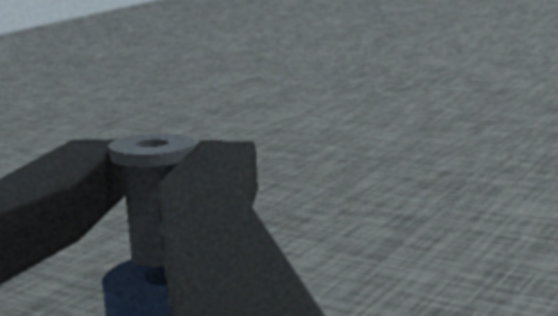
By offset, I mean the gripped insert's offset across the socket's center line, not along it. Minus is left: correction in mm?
2 mm

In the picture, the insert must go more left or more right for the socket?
More right

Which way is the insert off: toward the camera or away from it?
Away from the camera, 4 mm.

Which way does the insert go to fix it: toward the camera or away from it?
Toward the camera, 4 mm.
